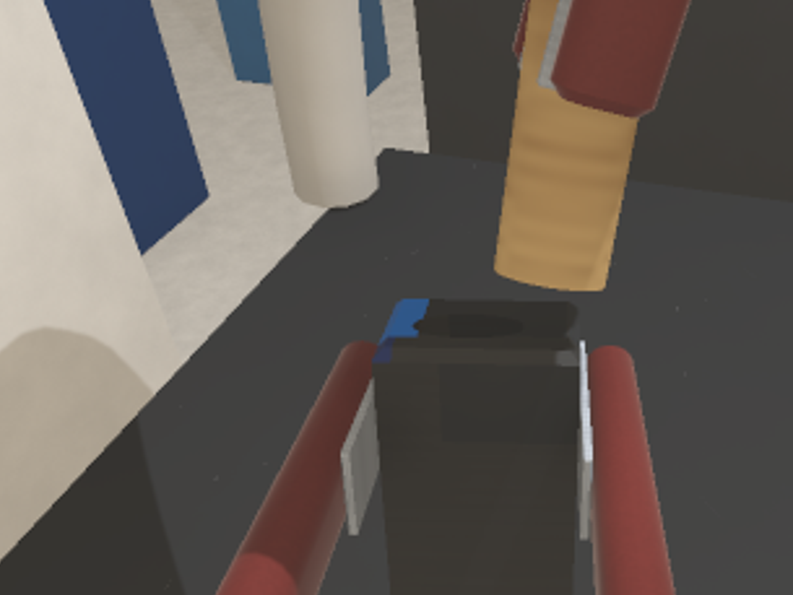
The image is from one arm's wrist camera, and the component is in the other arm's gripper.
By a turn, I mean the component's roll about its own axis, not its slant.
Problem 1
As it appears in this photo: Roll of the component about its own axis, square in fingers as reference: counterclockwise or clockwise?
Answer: Clockwise
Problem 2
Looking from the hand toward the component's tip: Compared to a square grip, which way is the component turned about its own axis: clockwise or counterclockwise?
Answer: Clockwise
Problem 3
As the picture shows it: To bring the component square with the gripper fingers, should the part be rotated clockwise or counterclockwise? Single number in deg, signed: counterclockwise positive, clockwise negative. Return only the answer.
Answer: 19
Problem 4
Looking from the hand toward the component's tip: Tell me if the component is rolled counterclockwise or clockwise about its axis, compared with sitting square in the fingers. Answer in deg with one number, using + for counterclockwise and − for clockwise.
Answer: -19
